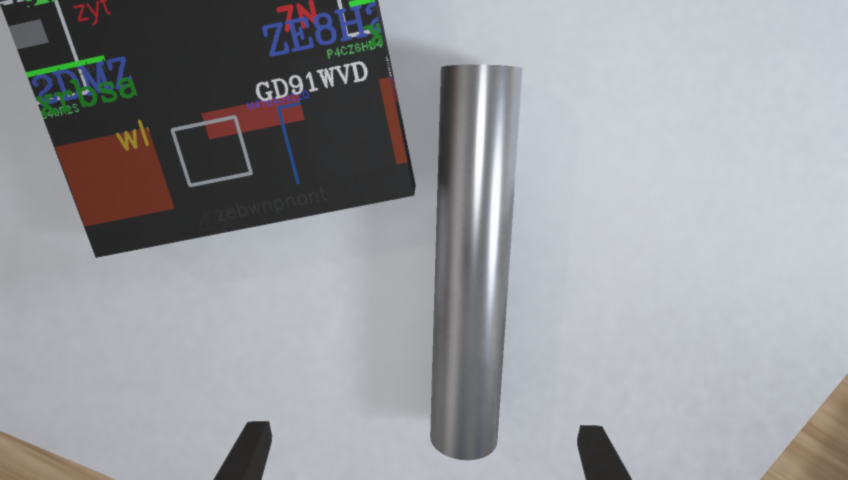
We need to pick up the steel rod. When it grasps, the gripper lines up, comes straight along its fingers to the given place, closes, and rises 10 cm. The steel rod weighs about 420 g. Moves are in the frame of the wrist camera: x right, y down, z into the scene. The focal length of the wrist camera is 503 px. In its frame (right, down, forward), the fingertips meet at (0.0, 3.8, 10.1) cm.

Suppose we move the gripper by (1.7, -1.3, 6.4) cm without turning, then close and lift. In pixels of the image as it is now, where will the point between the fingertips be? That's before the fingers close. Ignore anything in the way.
(476, 316)

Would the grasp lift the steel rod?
Yes.
